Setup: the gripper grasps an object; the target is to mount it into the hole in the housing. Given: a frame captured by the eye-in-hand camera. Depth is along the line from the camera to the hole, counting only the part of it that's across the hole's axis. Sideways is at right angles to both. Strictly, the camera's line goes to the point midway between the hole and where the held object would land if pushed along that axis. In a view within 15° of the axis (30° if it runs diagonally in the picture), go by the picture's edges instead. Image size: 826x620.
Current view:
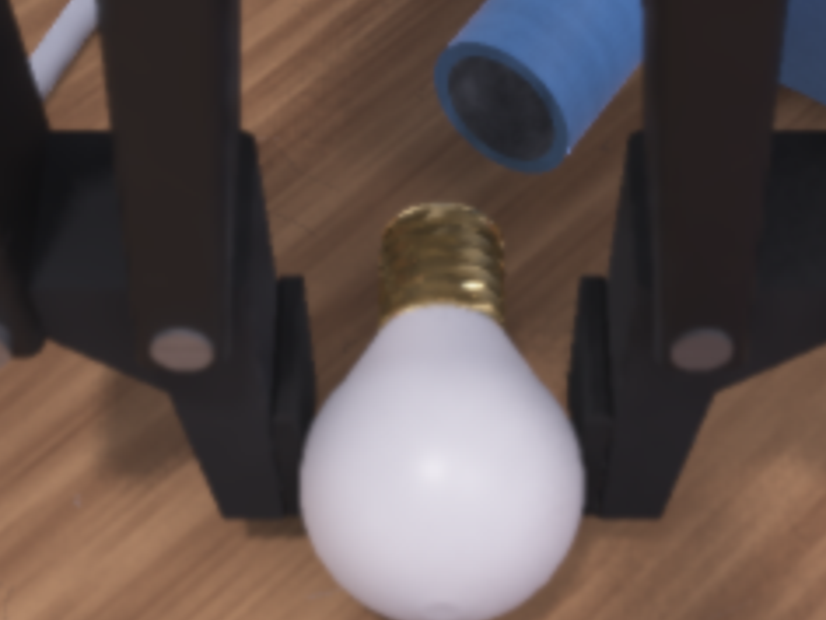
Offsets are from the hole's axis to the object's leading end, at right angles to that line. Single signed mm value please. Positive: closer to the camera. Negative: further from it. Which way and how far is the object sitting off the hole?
1.9
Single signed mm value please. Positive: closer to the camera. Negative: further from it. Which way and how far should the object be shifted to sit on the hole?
-1.9
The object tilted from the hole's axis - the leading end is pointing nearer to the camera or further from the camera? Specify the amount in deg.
further, 15°
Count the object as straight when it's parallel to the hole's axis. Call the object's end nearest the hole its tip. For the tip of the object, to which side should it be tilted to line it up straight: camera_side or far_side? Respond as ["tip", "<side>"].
["tip", "camera_side"]
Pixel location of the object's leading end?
(441, 240)
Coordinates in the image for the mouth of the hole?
(500, 109)
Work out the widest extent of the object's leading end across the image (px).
121 px
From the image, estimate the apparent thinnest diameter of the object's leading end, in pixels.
77 px
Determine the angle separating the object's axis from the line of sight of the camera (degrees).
52°
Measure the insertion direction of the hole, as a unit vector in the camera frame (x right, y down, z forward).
[0.55, -0.76, 0.35]
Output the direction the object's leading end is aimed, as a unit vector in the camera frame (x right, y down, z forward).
[0.00, -0.91, 0.42]
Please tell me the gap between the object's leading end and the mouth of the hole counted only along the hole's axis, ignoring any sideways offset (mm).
16.7 mm
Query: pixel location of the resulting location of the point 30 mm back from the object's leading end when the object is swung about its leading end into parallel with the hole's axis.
(255, 469)
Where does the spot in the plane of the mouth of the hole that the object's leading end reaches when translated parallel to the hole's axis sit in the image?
(535, 125)
